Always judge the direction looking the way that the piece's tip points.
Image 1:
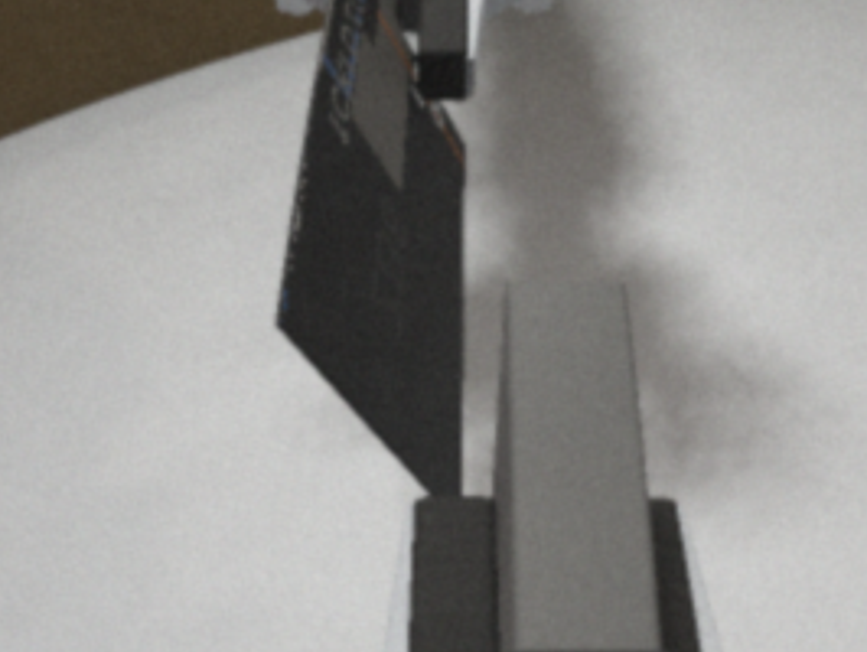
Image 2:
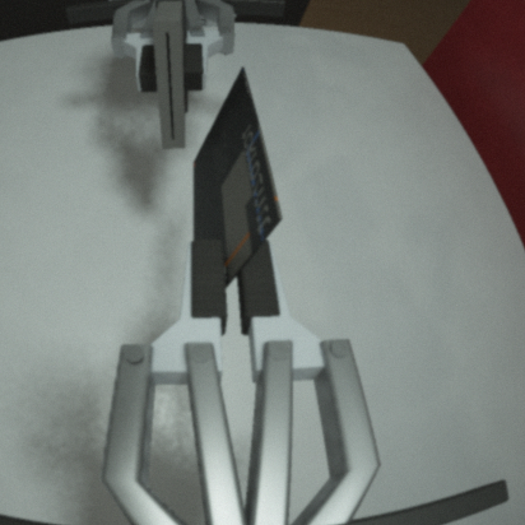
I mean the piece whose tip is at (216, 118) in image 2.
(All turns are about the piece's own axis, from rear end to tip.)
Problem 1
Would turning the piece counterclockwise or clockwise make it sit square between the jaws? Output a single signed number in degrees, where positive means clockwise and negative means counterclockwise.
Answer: -22
